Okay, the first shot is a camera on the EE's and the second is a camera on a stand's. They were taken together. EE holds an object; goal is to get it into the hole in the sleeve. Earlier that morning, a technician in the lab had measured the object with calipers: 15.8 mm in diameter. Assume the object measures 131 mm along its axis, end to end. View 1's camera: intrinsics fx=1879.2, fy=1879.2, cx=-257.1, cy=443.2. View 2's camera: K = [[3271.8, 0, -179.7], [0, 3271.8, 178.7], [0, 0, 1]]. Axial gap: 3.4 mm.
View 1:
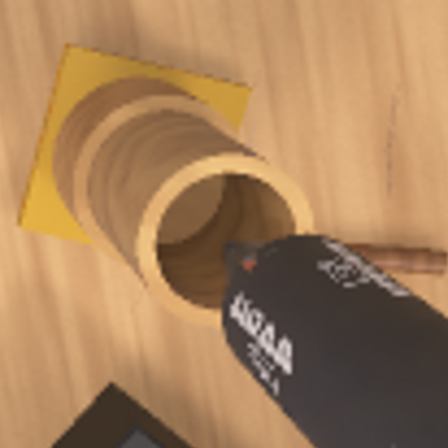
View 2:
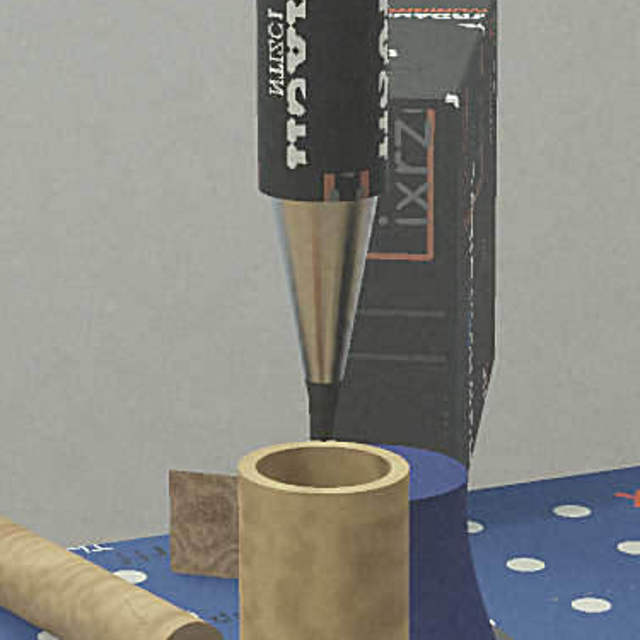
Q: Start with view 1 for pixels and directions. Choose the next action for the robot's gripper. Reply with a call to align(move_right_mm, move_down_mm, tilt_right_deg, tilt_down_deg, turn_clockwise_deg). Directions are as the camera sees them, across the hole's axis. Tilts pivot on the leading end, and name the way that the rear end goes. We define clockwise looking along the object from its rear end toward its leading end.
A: align(0.2, 0.1, 0, 0, 0)
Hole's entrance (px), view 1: (225, 242)
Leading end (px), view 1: (230, 247)
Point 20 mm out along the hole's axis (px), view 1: (264, 277)
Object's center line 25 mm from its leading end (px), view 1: (282, 294)
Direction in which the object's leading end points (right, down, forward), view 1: [0.03, -0.30, 0.95]
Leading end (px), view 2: (323, 439)
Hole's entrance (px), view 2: (323, 466)
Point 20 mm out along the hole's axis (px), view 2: (322, 311)
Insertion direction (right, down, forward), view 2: [0.04, 0.97, 0.22]
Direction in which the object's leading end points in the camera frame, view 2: [0.04, 0.97, 0.22]
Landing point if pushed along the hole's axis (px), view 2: (323, 466)
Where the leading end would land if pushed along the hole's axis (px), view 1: (224, 241)
